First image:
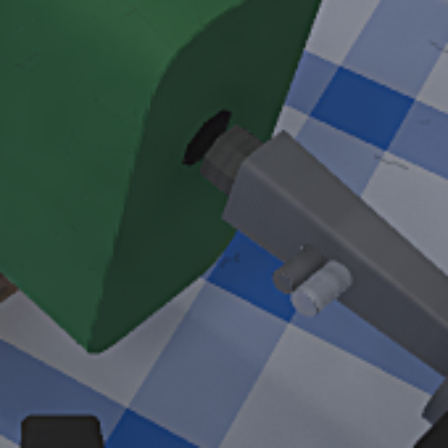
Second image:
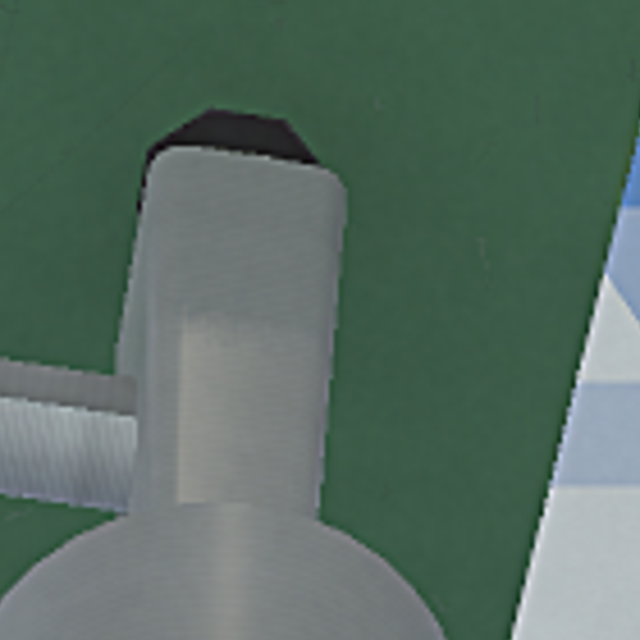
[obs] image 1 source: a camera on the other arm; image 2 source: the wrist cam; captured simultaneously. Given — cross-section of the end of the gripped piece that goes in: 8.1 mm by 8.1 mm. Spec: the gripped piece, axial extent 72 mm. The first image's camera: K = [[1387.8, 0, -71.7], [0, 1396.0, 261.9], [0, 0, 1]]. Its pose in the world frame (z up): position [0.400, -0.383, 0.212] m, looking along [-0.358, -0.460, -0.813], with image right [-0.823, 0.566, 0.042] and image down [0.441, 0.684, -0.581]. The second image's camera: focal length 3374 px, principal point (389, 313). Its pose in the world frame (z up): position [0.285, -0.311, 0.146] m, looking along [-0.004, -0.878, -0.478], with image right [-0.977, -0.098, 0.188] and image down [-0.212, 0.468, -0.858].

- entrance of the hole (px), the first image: (207, 138)
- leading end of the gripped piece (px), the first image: (221, 149)
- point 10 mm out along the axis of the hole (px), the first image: (262, 182)
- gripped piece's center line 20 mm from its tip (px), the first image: (336, 241)
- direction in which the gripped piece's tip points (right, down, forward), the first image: [-0.66, -0.63, 0.41]
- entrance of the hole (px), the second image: (233, 195)
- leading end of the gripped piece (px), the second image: (232, 222)
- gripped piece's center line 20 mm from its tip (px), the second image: (222, 435)
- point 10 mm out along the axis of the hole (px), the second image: (229, 293)
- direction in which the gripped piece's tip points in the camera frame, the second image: [-0.02, -0.49, 0.87]
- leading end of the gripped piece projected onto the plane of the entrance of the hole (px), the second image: (233, 197)
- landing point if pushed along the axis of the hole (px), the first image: (207, 138)
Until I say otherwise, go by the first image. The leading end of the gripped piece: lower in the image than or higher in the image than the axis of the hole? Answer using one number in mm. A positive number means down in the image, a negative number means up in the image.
0.1
